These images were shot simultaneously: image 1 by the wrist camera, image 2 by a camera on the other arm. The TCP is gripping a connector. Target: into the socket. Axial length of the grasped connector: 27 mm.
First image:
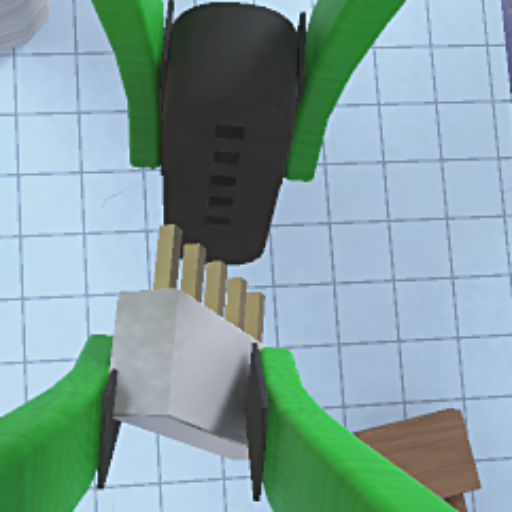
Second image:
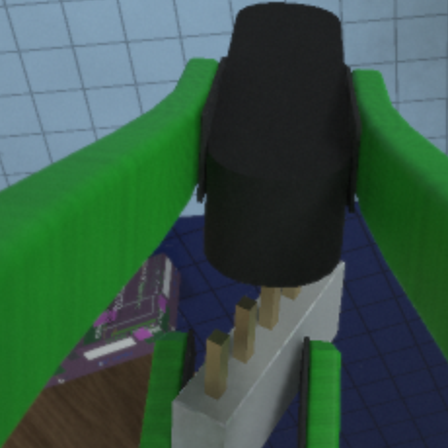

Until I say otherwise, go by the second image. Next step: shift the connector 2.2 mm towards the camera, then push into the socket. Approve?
No. That move goes the wrong way. Tilt the connector's tail end 3.1 degrees towards the camera, pivoting on its leading end. Twist it 26.3 degrees clockwise, as seen from its tail end. Move the connector 2.2 mm away from the camera. Then guide it straight in.

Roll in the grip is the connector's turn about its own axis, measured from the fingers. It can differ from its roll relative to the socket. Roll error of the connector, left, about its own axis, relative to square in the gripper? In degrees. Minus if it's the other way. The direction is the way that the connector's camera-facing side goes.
26.3
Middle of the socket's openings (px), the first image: (223, 182)
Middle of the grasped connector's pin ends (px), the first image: (217, 264)
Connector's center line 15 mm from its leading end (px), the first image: (209, 360)
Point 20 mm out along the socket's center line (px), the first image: (214, 300)
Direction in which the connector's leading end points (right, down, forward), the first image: [0.07, -0.95, 0.31]
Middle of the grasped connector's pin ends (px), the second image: (272, 272)
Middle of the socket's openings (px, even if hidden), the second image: (278, 182)
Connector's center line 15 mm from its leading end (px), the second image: (266, 345)
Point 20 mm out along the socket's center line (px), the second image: (270, 290)
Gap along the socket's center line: 14.9 mm
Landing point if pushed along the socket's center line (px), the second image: (278, 190)
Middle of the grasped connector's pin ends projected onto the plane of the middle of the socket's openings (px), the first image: (223, 176)
